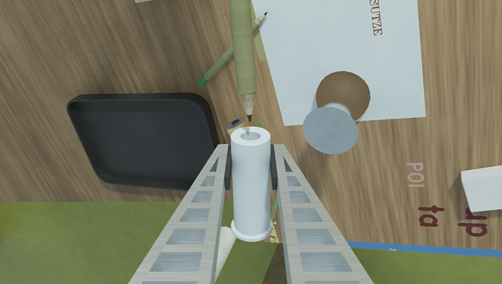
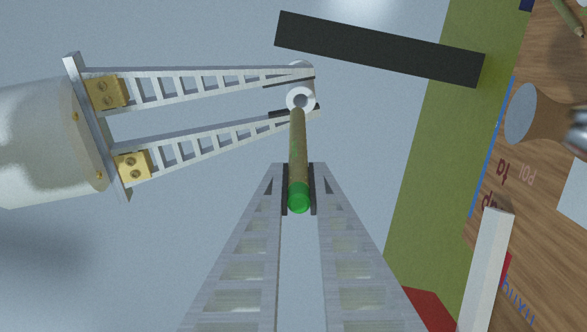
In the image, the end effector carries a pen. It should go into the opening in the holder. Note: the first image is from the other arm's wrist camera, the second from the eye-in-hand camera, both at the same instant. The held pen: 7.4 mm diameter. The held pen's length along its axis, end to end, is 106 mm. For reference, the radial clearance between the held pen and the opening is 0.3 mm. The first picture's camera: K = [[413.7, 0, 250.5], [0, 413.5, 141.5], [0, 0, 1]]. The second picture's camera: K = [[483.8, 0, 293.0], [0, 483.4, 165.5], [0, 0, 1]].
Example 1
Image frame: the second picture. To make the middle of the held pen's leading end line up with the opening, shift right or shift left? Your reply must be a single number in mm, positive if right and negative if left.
2.0

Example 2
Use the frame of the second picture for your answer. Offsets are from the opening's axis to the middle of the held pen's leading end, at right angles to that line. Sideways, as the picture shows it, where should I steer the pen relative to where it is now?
Further right

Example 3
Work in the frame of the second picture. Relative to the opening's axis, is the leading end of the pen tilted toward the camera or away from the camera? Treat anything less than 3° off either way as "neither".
away

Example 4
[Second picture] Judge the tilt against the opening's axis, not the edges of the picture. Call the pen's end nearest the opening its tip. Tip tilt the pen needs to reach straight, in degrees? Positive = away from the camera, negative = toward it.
-4°
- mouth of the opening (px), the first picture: (250, 135)
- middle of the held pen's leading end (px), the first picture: (250, 121)
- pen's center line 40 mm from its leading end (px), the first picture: (240, 15)
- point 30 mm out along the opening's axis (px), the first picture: (249, 61)
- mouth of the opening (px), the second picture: (301, 101)
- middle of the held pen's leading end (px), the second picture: (297, 106)
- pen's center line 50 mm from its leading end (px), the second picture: (297, 141)
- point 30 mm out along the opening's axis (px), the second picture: (301, 123)
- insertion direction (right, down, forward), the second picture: [0.00, -0.47, 0.88]
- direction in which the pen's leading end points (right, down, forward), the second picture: [0.00, -0.41, 0.91]
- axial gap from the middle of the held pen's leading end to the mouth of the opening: 7.0 mm
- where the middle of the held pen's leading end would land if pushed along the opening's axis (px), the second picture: (297, 101)
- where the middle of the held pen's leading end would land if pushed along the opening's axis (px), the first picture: (250, 137)
